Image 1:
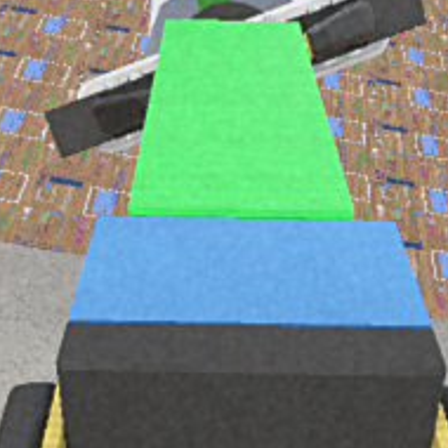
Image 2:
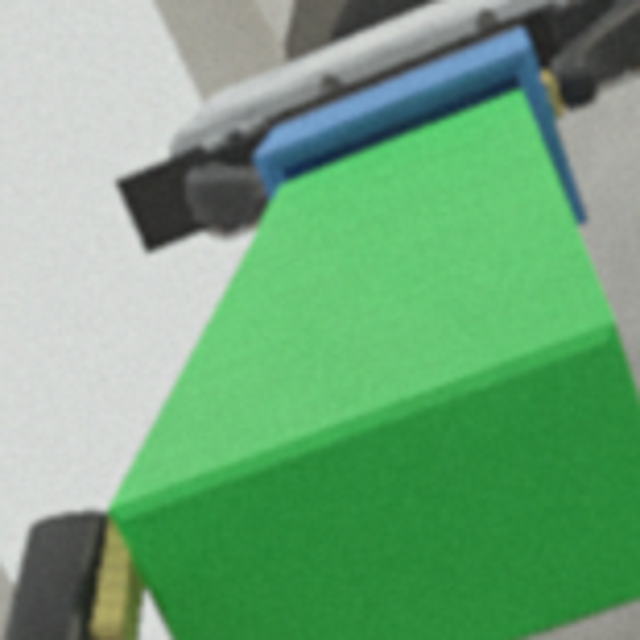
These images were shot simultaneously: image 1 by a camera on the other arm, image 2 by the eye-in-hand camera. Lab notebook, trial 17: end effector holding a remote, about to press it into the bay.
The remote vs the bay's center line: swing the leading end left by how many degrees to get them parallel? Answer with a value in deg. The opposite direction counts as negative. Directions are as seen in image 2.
0
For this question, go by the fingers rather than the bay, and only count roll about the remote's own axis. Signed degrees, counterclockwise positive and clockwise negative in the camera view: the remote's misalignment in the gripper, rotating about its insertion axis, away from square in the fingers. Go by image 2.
20°
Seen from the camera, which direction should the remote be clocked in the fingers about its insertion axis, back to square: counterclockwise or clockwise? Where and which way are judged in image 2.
clockwise
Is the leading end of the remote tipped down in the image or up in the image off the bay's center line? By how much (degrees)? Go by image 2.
0°
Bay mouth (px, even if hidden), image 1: [243, 300]
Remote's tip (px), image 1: [239, 266]
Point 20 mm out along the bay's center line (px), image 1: [242, 244]
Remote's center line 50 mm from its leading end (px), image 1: [235, 157]
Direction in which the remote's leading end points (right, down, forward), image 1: [0.00, 0.60, -0.80]
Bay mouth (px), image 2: [421, 190]
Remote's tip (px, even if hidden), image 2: [423, 203]
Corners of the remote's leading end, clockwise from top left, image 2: [288, 188], [517, 97], [557, 217], [334, 302]
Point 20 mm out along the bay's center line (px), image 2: [419, 216]
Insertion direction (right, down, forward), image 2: [0.04, -0.41, 0.91]
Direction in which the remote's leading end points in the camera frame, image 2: [0.03, -0.41, 0.91]
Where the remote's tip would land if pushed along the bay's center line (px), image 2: [424, 188]
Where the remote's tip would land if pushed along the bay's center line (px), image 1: [240, 299]
